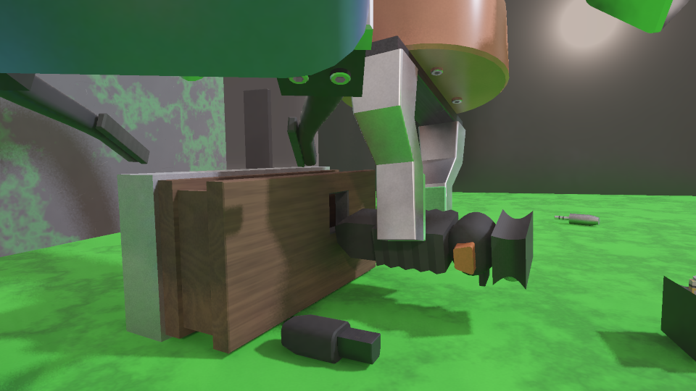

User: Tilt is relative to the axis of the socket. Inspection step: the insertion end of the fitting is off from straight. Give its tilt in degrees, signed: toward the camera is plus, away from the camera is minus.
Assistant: -1.5°

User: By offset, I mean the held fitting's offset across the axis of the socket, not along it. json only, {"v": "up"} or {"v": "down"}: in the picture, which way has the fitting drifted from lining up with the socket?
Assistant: {"v": "down"}

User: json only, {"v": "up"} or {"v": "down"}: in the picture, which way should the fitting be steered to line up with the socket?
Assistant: {"v": "up"}

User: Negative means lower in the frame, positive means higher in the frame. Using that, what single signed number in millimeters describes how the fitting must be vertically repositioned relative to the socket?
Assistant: +9 mm

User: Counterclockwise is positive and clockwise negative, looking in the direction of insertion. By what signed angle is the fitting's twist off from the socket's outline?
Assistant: +14.7°

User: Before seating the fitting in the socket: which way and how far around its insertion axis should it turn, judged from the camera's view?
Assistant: clockwise 14.7°

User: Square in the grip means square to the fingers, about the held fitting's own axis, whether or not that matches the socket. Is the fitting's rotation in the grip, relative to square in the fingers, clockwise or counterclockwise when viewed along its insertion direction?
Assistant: Counterclockwise

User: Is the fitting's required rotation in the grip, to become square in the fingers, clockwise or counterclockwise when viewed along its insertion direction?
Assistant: Clockwise

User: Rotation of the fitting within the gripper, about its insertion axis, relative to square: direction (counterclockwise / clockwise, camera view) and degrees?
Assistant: counterclockwise, 28.3°

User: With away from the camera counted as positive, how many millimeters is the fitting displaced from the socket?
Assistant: 2 mm

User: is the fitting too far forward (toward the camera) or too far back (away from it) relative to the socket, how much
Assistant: too far back, 2 mm

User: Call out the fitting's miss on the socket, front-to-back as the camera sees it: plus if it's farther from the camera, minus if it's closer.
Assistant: +2 mm
